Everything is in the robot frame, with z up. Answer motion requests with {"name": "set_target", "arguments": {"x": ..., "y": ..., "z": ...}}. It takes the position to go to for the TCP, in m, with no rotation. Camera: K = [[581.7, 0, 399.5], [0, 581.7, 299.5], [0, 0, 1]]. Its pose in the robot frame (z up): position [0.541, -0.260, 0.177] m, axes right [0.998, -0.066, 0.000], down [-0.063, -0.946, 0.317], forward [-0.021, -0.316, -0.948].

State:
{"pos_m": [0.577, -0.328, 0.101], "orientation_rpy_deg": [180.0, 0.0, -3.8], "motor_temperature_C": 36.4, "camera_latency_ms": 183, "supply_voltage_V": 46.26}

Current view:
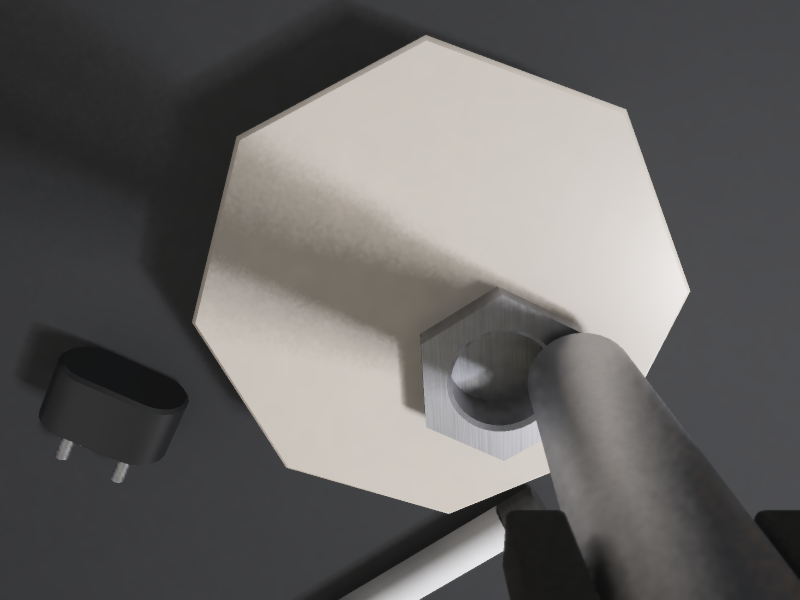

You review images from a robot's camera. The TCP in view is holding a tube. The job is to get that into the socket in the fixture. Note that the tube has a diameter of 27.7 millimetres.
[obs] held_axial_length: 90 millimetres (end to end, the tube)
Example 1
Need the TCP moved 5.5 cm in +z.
{"name": "set_target", "arguments": {"x": 0.577, "y": -0.328, "z": 0.156}}

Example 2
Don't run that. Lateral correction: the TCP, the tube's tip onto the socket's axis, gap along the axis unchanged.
{"name": "set_target", "arguments": {"x": 0.557, "y": -0.328, "z": 0.101}}
